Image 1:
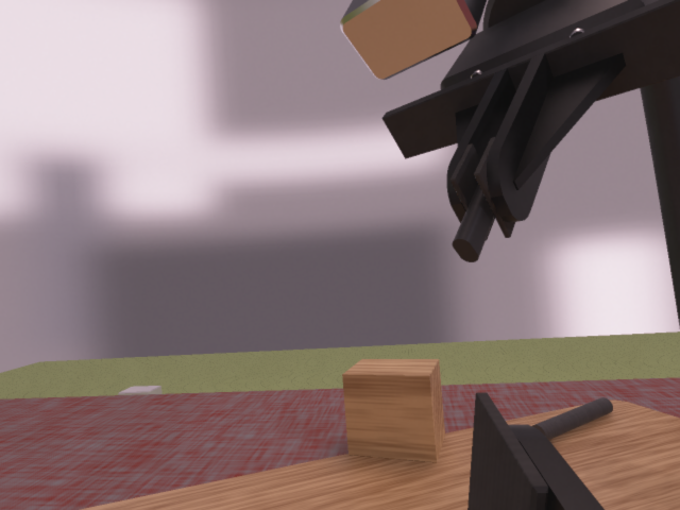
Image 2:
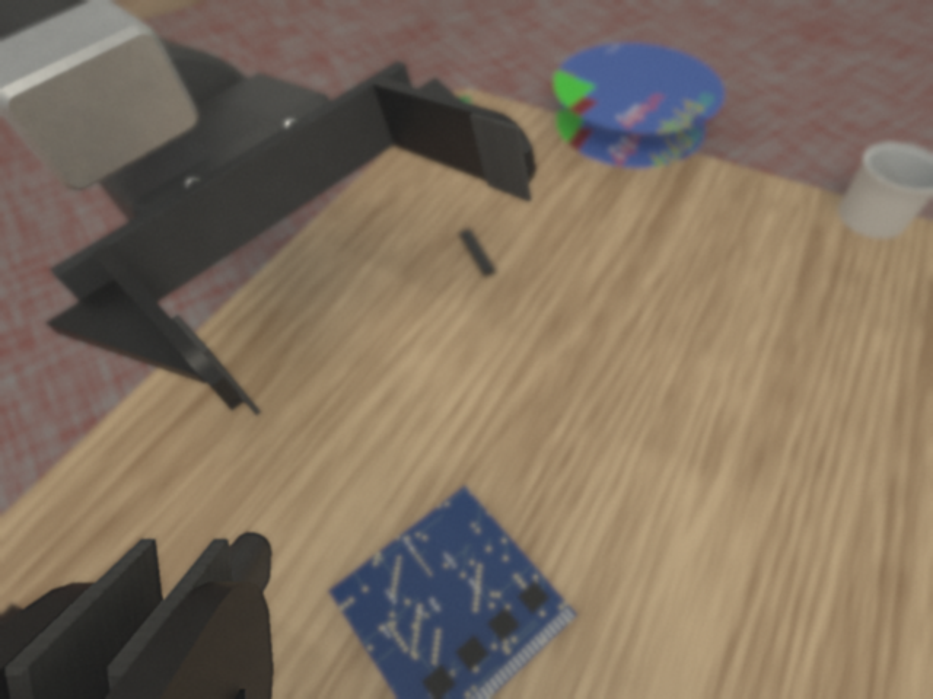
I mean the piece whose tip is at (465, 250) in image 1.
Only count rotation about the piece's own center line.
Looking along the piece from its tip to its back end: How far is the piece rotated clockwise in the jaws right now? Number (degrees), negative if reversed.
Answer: -6.4

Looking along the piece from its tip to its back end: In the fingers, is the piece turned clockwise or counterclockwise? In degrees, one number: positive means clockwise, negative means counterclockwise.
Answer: -6.4

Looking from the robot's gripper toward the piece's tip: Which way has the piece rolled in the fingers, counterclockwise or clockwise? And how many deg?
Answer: Clockwise, 6.4 deg
